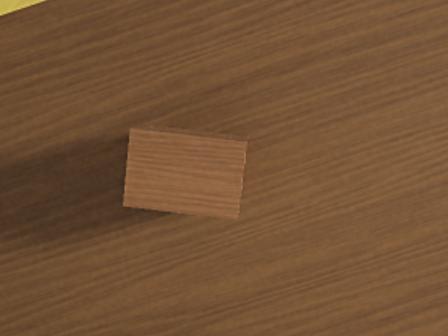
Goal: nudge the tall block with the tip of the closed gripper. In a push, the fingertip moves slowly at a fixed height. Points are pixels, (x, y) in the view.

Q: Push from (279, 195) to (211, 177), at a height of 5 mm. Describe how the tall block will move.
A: It slides, and turns clockwise by about 45° (seen from above).
